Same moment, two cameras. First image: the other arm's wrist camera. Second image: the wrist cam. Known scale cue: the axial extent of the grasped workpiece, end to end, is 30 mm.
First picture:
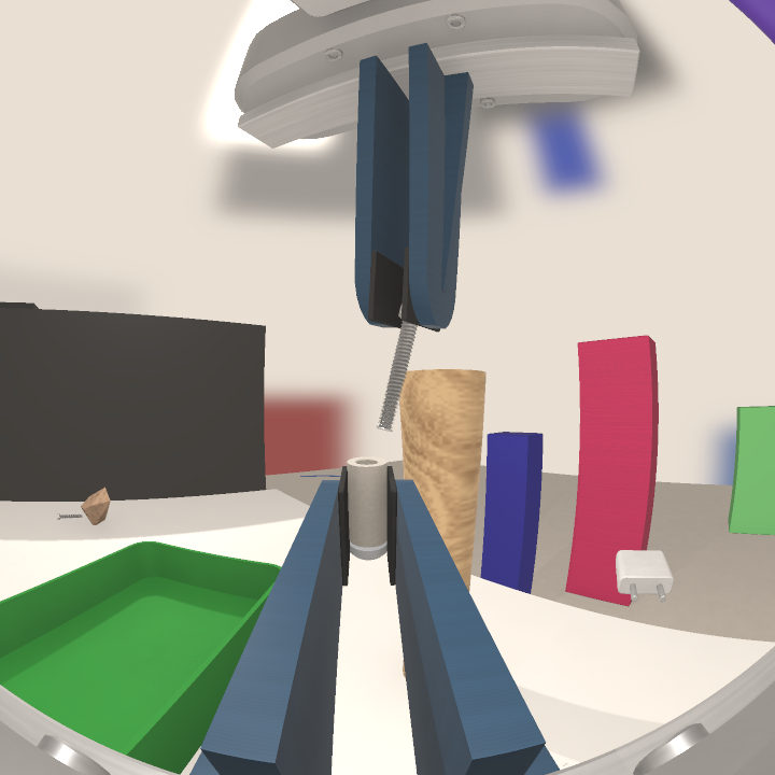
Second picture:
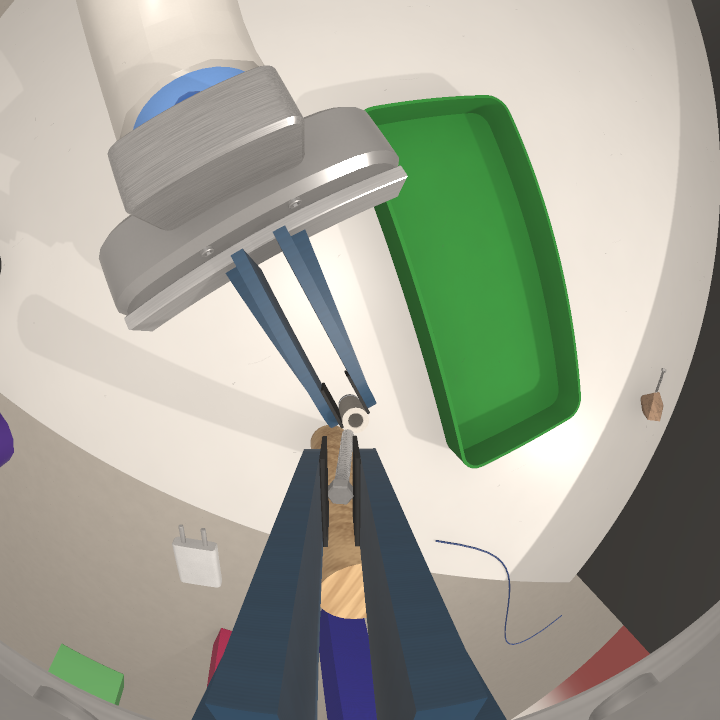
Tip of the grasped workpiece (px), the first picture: [384, 430]
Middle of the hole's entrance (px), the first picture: [367, 461]
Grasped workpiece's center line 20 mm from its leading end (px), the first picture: [404, 346]
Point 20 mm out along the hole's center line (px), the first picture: [366, 374]
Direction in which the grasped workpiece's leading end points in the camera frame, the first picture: [-0.24, 0.97, -0.08]
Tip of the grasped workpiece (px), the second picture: [348, 433]
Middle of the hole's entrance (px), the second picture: [355, 420]
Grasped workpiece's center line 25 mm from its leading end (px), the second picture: [341, 483]
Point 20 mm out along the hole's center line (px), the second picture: [363, 439]
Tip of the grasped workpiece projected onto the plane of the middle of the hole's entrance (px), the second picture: [346, 427]
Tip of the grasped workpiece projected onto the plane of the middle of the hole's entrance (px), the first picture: [384, 460]

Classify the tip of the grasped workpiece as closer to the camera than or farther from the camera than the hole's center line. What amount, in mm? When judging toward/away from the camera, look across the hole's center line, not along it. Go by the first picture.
Farther, 1 mm

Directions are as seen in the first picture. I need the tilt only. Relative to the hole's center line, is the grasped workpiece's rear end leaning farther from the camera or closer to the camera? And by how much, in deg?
Farther, 8°

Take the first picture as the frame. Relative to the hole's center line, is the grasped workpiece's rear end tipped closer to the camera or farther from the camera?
Farther

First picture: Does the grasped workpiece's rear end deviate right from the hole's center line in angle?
Yes

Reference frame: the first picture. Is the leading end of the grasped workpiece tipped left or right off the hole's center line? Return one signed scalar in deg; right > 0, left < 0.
-14

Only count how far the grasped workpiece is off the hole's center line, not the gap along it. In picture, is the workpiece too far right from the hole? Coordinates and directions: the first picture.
Yes

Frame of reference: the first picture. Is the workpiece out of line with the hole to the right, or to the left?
right
